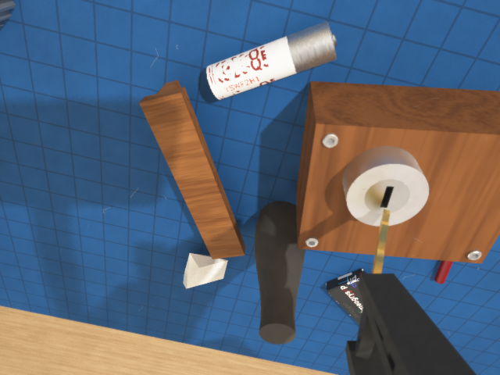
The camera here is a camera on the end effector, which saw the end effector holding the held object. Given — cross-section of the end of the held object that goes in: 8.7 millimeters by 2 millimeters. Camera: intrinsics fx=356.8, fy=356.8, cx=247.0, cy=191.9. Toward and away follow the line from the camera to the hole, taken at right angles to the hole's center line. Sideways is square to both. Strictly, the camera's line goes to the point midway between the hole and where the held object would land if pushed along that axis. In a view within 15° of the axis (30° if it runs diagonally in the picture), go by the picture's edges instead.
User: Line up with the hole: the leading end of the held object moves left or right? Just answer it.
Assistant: right

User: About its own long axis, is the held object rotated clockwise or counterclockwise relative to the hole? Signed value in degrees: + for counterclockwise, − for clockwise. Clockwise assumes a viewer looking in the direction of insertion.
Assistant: 2.6

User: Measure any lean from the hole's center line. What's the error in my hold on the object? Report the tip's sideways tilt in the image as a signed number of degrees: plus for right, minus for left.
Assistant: 17.2°

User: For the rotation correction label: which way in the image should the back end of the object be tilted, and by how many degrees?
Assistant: Right, 17.2°

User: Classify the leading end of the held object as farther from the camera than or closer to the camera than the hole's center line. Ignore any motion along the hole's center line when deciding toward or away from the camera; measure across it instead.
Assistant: farther

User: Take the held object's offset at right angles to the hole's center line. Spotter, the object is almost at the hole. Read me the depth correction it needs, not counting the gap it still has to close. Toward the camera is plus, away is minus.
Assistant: +4.2 mm
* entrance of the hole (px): [386, 197]
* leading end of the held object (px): [386, 212]
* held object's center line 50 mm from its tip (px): [364, 349]
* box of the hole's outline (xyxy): [380, 186, 394, 207]
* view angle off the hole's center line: 39.8°
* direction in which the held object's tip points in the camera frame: [0.37, -0.63, 0.68]
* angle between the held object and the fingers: 25.8°
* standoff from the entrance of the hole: 2.7 mm
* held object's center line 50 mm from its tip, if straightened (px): [433, 352]
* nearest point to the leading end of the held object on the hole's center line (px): [388, 201]
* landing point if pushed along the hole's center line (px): [384, 207]
